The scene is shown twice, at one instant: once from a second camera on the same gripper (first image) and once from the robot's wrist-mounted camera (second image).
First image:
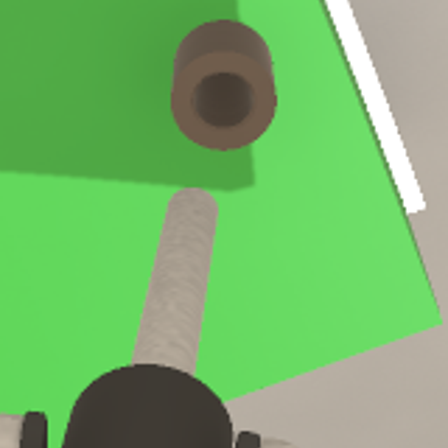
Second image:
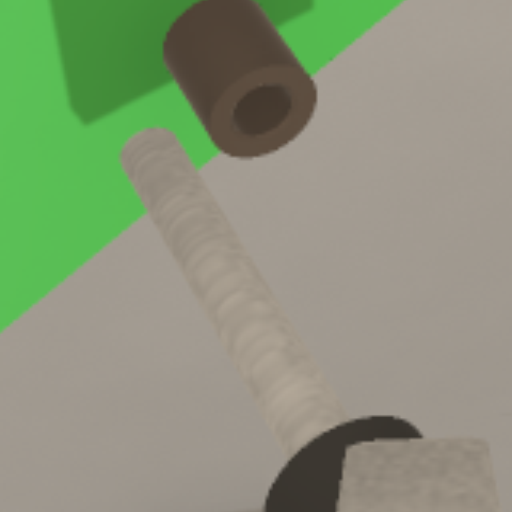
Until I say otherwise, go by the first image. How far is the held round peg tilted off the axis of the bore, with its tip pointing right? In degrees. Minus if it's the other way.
3.7
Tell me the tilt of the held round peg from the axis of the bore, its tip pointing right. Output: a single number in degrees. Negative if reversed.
3.7
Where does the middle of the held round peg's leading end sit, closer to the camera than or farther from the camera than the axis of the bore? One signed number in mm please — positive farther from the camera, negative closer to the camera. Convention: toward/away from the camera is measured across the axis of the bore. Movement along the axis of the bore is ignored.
10.4
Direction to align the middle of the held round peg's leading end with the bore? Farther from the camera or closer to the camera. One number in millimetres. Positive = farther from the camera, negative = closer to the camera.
-10.4
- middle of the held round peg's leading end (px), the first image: [192, 210]
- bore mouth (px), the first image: [223, 101]
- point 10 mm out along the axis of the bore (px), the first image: [224, 139]
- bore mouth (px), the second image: [263, 112]
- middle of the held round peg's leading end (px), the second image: [149, 152]
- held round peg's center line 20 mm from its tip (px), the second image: [241, 307]
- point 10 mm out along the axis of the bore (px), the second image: [312, 185]
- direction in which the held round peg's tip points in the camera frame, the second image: [-0.51, -0.50, 0.70]
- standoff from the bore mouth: 1.8 mm
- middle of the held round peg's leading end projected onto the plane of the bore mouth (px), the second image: [141, 138]
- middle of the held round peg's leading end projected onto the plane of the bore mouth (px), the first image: [192, 203]
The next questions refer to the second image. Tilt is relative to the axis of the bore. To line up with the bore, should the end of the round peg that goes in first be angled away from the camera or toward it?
toward
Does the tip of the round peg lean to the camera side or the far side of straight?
It leans to the far side, by 3.7°.
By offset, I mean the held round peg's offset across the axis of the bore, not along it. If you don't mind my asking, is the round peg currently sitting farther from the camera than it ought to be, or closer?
closer
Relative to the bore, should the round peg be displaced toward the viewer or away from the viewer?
Away from the viewer
